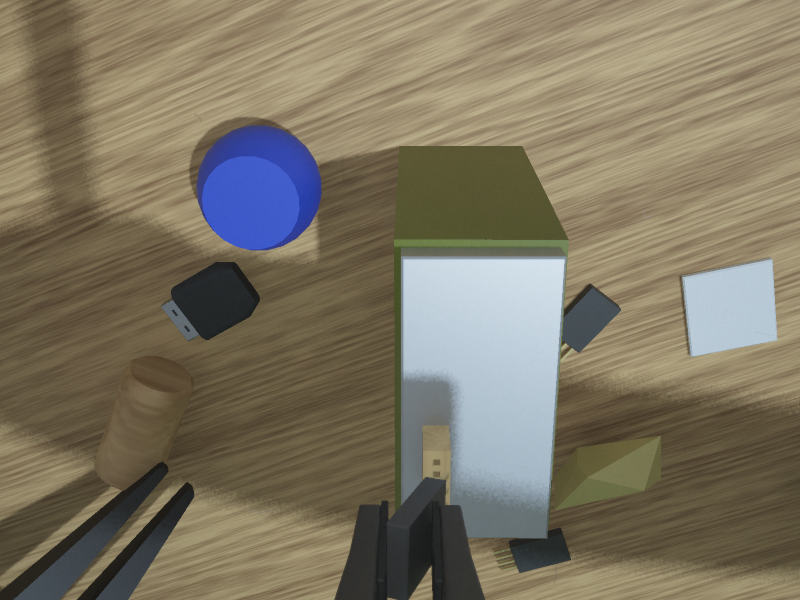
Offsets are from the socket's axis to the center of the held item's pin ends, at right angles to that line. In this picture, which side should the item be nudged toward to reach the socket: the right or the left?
It should be nudged toward the left.

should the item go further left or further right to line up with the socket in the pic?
further left

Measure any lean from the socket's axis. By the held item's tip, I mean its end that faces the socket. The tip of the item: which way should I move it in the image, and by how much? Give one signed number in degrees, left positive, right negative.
19°

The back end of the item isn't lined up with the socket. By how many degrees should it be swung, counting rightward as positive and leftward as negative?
+19°

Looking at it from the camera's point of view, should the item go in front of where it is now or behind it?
behind

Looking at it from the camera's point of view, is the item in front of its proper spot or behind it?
front

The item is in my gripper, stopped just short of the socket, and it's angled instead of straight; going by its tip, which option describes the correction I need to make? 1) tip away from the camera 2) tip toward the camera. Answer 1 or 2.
2

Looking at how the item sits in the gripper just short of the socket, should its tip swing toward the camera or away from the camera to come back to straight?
Its tip should swing 11° toward the camera.
